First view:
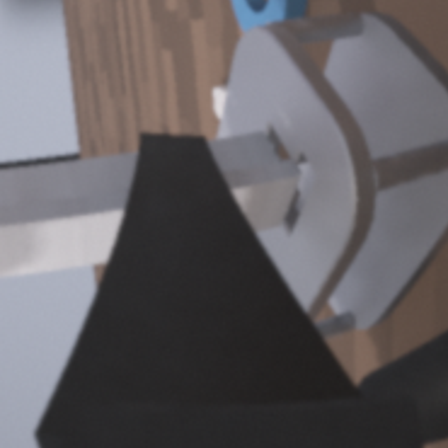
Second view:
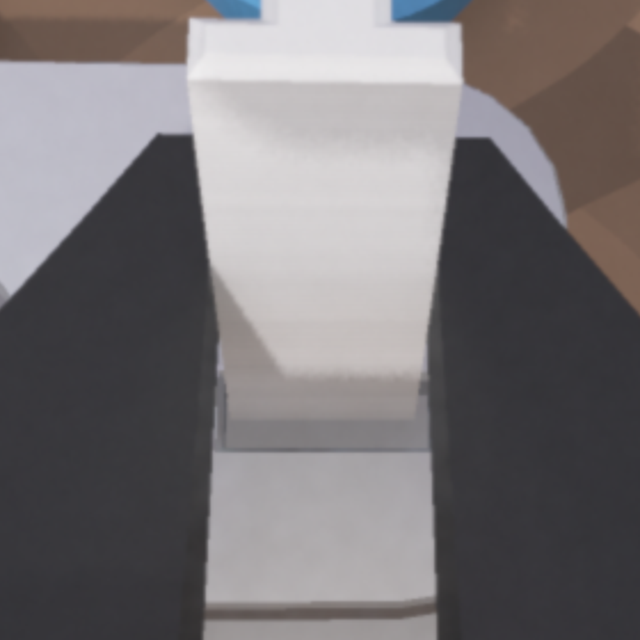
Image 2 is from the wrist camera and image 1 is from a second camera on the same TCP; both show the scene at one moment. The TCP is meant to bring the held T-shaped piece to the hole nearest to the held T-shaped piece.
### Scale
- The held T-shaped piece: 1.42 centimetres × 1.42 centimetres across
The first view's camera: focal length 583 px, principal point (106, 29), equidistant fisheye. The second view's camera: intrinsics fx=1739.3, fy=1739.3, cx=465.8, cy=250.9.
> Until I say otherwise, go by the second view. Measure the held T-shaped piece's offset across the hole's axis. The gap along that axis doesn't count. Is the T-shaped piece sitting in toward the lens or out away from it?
out

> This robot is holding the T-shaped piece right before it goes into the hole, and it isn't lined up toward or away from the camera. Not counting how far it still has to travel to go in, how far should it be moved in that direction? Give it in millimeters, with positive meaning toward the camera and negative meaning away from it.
+1 mm
